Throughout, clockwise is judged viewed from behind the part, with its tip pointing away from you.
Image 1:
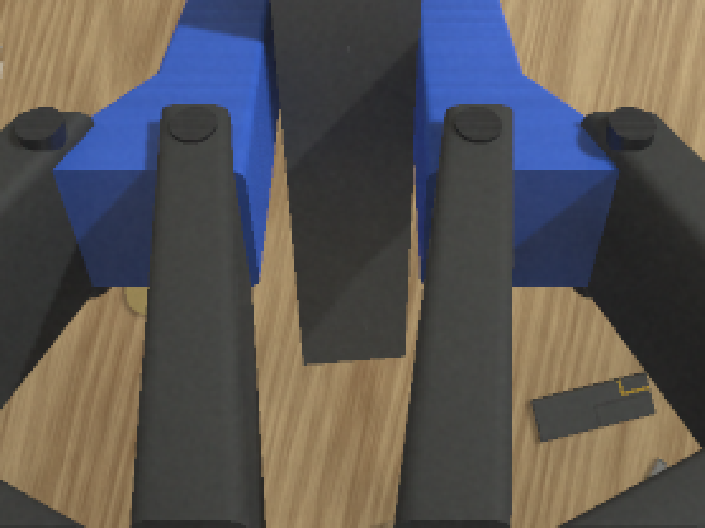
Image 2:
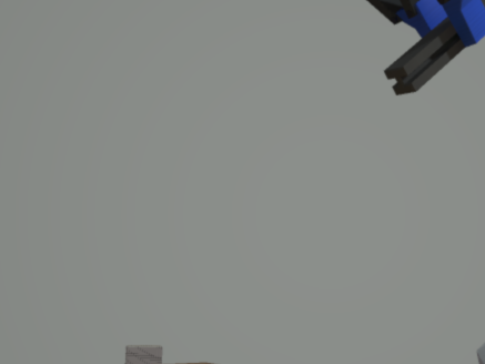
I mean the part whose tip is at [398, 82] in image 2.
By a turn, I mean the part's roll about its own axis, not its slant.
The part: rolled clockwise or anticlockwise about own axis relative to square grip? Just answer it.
Anticlockwise
